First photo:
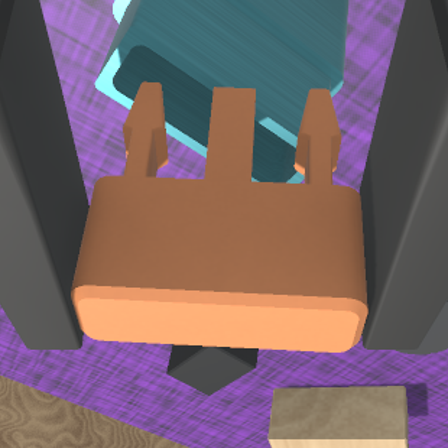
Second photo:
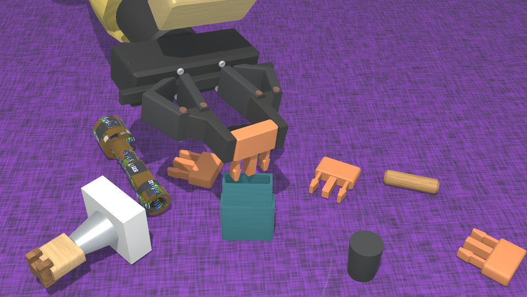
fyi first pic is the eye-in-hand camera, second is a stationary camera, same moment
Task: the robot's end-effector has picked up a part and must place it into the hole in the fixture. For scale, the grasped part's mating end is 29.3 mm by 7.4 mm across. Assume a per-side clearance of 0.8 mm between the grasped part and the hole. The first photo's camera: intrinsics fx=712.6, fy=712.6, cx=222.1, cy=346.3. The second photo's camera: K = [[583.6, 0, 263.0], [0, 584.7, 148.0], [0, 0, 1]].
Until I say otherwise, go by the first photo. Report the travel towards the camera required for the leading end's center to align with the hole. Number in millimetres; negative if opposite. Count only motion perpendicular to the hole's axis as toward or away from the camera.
-5
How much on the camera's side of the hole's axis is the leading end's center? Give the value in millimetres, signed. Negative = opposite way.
+5
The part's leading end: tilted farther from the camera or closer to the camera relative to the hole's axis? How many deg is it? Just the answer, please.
2 degrees closer
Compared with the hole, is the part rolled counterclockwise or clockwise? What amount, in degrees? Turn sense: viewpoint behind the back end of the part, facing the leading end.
34 degrees counterclockwise
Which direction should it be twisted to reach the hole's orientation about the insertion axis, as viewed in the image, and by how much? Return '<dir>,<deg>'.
clockwise,34
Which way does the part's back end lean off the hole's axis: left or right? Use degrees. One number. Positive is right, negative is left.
+5
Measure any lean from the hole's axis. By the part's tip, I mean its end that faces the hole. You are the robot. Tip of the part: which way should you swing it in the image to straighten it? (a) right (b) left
a
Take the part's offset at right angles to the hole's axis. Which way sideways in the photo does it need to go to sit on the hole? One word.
left
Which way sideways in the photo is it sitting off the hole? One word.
right
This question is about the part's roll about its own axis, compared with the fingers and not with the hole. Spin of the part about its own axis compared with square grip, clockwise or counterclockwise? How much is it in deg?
0 degrees
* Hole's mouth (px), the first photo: x=212, y=122
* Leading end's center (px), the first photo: x=234, y=107
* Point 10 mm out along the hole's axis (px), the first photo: x=201, y=166
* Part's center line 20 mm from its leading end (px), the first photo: x=226, y=210
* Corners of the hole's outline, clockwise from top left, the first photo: x=137, y=39, x=311, y=158, x=275, y=192, x=107, y=84
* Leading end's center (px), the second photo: x=248, y=172
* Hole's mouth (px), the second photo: x=247, y=179
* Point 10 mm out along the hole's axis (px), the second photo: x=247, y=168
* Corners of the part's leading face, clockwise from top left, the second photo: x=229, y=174, x=261, y=163, x=267, y=170, x=235, y=181
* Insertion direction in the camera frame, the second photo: [-0.02, 0.77, 0.64]
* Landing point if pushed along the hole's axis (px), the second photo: x=248, y=173
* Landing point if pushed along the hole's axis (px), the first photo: x=235, y=101
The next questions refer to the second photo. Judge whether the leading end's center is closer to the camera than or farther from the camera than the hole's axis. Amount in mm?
5 mm farther
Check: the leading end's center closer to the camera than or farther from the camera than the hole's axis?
Farther
